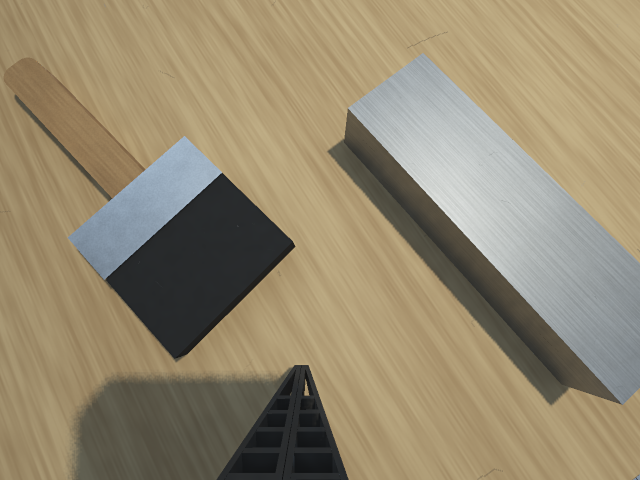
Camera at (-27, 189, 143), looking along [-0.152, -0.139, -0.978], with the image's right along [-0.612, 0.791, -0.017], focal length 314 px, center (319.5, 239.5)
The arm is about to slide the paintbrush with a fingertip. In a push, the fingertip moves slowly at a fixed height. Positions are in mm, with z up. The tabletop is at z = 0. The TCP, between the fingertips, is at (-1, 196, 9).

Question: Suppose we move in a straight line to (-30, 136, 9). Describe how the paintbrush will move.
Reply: It slides, and turns counterclockwise by about 10° (seen from above).

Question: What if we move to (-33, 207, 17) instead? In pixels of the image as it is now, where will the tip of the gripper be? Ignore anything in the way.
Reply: (372, 324)
